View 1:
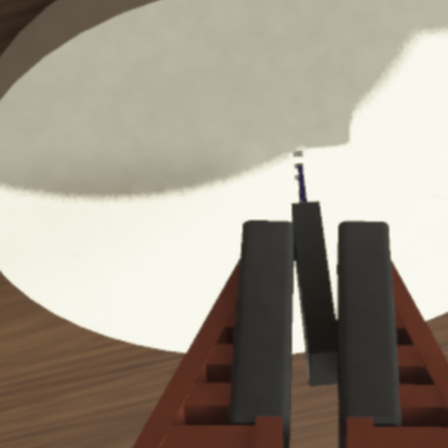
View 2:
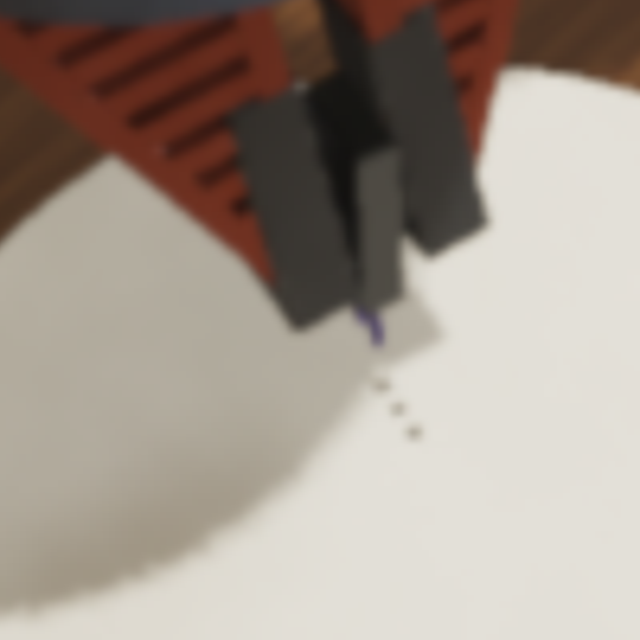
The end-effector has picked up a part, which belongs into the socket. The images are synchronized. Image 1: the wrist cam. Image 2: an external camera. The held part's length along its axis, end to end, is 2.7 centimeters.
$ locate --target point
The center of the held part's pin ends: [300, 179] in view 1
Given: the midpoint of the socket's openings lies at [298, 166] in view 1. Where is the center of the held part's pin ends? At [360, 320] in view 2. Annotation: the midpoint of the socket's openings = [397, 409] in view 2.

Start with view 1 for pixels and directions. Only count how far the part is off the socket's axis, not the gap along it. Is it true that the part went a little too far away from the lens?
No
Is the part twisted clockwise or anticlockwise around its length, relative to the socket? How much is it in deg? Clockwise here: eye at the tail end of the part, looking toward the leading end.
0°
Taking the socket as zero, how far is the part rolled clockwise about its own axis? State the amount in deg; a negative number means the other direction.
0
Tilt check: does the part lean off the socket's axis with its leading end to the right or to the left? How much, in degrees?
0°
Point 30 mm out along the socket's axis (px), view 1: [323, 364]
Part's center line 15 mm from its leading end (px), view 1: [312, 278]
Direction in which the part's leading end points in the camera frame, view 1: [-0.11, -0.80, 0.59]
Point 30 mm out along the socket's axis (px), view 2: [387, 184]
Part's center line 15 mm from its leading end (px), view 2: [354, 208]
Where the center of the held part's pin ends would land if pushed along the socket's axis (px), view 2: [362, 364]
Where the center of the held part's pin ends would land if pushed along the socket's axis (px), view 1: [295, 142]
